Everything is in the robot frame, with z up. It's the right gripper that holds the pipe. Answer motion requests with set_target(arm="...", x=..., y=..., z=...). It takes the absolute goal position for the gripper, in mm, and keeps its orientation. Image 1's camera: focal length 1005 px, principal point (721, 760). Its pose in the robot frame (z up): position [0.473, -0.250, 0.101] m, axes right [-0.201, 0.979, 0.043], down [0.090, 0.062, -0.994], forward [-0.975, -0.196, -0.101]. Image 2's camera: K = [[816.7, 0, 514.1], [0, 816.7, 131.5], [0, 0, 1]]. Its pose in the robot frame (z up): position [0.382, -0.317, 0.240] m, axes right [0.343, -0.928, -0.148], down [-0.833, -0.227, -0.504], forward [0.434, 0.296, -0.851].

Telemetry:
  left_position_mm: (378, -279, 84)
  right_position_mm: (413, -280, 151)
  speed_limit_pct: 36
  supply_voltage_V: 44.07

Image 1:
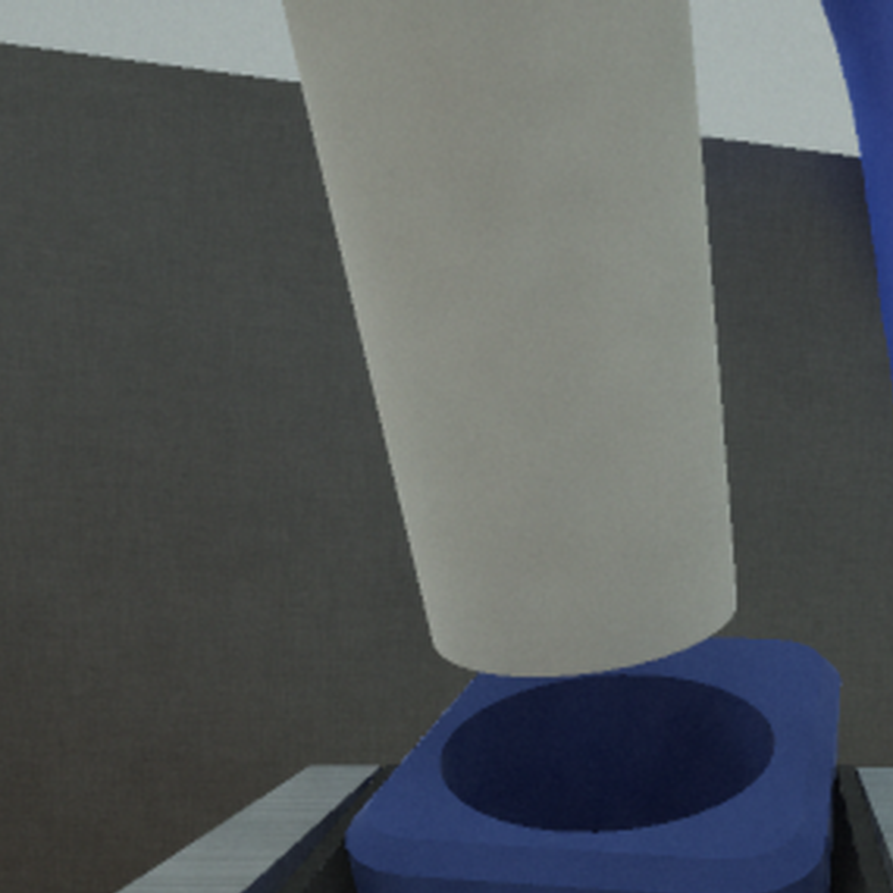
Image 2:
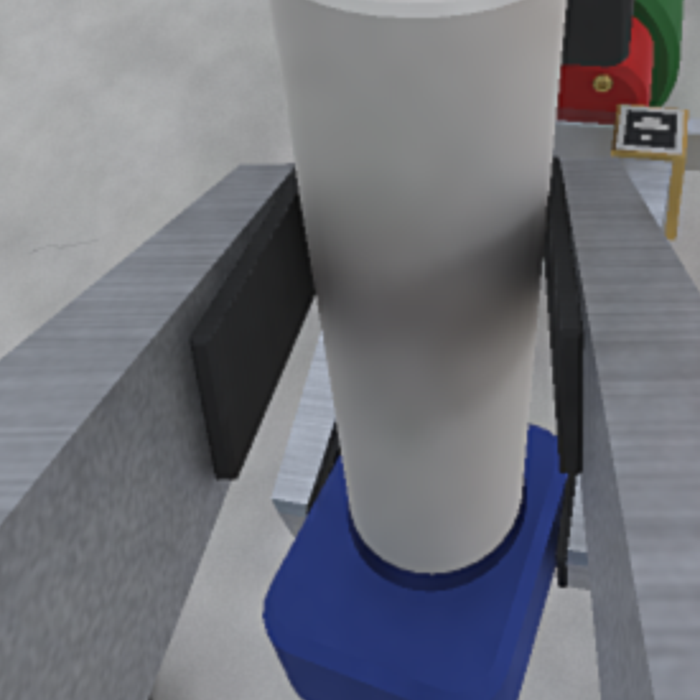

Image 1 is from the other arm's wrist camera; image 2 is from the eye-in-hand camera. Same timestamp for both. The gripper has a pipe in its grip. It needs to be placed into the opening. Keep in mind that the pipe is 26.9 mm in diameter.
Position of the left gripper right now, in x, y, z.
(378, -279, 84)
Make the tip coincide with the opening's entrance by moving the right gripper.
set_target(arm="right", x=412, y=-278, z=140)
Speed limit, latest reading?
36%
